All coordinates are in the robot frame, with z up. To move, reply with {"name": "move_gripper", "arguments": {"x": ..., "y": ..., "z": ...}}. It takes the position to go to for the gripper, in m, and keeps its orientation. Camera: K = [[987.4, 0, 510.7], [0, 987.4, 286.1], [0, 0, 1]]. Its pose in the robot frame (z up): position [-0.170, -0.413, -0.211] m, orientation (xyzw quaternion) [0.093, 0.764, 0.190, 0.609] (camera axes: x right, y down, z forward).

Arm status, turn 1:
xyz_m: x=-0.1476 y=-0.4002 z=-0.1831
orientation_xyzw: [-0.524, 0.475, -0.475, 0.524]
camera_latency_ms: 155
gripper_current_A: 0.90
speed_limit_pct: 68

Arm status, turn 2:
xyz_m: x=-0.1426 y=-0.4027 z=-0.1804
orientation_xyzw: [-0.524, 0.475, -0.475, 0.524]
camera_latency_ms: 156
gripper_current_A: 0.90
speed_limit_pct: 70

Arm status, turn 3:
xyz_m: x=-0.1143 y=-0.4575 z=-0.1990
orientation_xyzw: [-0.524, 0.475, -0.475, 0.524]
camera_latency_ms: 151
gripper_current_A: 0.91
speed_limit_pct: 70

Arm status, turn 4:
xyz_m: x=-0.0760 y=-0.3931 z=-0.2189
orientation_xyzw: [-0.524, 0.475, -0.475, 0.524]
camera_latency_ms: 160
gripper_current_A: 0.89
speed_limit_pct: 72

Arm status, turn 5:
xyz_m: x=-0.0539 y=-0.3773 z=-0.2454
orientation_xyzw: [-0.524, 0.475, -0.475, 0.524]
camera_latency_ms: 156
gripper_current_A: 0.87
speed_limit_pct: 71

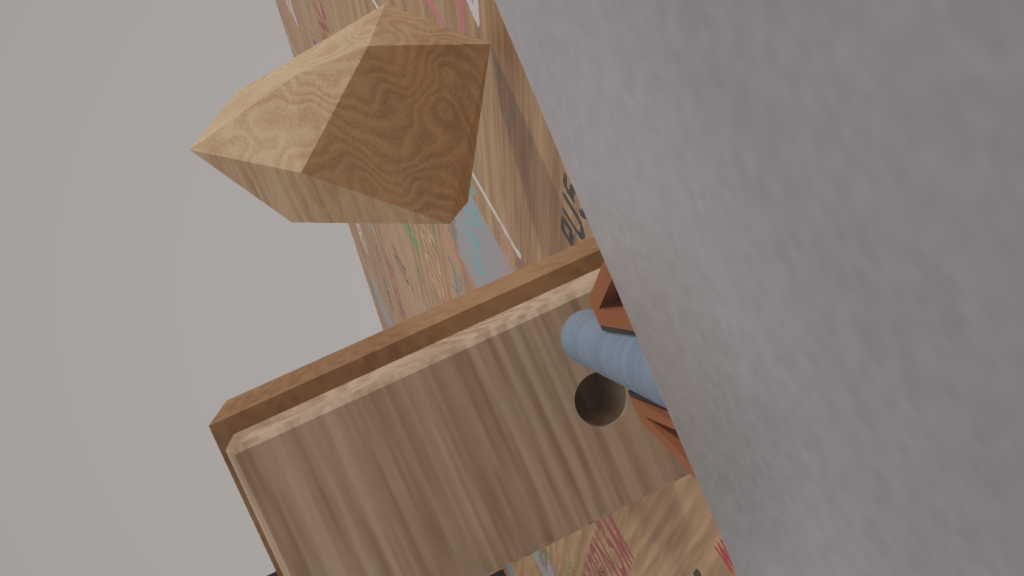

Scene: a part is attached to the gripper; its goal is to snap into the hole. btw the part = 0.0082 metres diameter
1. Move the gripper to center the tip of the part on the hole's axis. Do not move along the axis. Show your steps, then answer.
Now at x=-0.0539 y=-0.3773 z=-0.2454
Move by x=-0.0011 y=0.0108 z=0.0004
x: -0.0539 - 0.0011 = -0.0550
y: -0.3773 + 0.0108 = -0.3665
z: -0.2454 + 0.0004 = -0.2450
Answer: {"name": "move_gripper", "arguments": {"x": -0.0550, "y": -0.3665, "z": -0.2450}}
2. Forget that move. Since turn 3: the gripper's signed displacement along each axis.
x=0.0604 y=0.0802 z=-0.0464
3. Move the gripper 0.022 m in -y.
{"name": "move_gripper", "arguments": {"x": -0.0539, "y": -0.3993, "z": -0.2454}}
